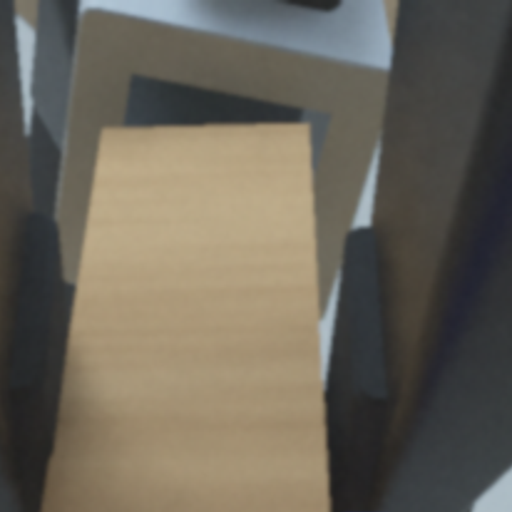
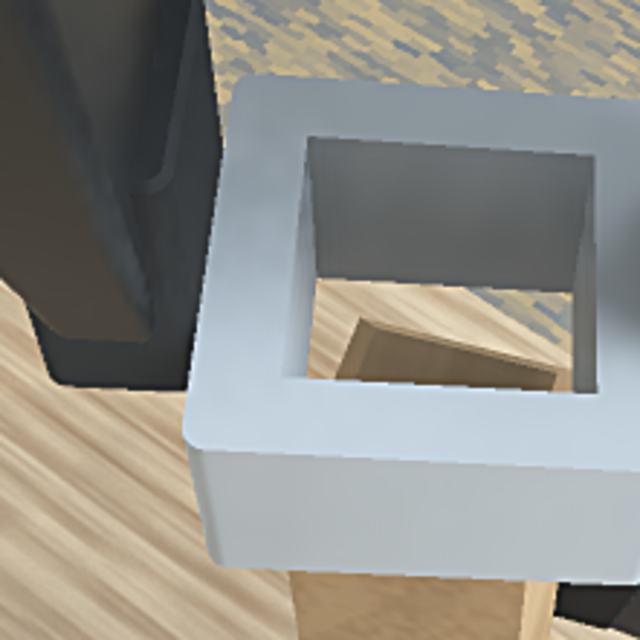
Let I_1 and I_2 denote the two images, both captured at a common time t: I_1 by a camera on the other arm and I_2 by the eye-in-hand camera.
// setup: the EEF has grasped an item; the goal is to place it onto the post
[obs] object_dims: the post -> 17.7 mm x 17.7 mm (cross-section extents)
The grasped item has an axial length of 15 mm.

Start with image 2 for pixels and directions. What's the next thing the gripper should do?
Turn the item 14 degrees clockwise, as seen from its rear end. Then guide it straight on.
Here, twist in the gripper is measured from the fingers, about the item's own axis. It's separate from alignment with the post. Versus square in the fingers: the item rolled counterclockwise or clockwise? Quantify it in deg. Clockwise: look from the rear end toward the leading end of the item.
0 degrees
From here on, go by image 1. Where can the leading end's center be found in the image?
(213, 183)
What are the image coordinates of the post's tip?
(212, 206)
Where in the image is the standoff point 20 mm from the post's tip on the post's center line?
(217, 101)
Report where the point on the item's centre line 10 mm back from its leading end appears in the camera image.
(214, 127)
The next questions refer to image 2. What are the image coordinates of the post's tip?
(439, 425)
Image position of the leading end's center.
(439, 392)
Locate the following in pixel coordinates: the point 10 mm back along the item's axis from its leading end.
(444, 306)
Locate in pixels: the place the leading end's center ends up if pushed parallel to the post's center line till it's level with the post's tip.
(439, 425)
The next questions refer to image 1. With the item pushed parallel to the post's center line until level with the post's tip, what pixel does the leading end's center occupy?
(213, 206)
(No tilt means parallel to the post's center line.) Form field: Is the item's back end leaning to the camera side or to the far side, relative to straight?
The back end leans 2° to the camera side.
